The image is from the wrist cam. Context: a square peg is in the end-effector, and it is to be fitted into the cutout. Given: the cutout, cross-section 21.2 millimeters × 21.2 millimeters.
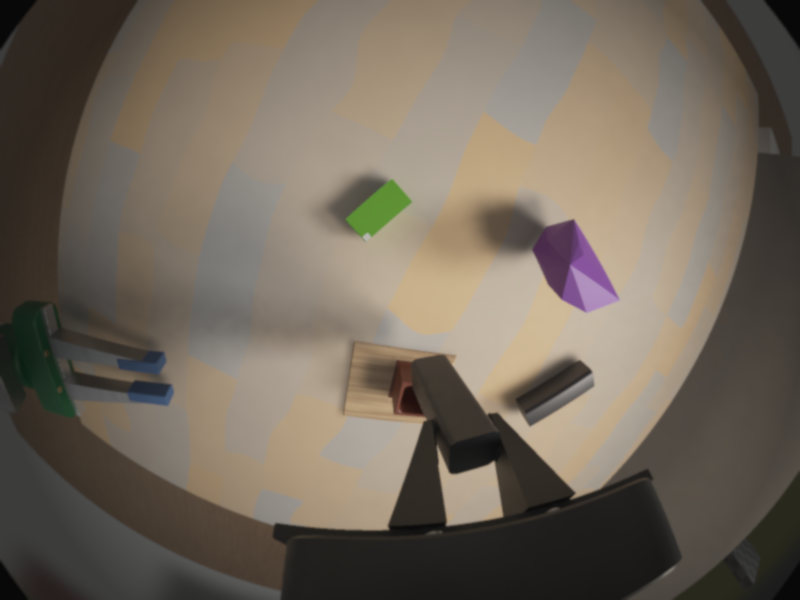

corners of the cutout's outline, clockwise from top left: (404, 385), (439, 389), (430, 415), (397, 412)
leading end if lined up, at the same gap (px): (420, 409)

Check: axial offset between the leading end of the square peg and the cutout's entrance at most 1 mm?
no
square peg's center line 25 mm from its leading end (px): (444, 399)

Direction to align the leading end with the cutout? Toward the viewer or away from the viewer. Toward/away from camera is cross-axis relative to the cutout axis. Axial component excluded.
away
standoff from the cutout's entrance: 8.0 mm
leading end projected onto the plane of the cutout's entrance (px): (427, 364)
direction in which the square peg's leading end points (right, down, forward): [-0.19, -0.32, 0.93]

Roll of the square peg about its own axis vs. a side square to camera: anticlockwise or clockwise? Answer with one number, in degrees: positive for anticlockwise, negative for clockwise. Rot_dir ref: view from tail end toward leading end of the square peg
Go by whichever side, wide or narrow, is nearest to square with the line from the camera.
-22
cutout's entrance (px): (418, 401)

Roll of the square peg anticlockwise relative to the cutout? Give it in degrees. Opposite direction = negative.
16

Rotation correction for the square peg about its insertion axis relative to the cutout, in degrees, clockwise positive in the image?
+16
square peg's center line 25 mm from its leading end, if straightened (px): (438, 400)

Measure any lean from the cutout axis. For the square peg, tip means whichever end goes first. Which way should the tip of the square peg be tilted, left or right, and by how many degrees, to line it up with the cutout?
Right, 6 degrees
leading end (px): (429, 372)
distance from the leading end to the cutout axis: 26.0 mm
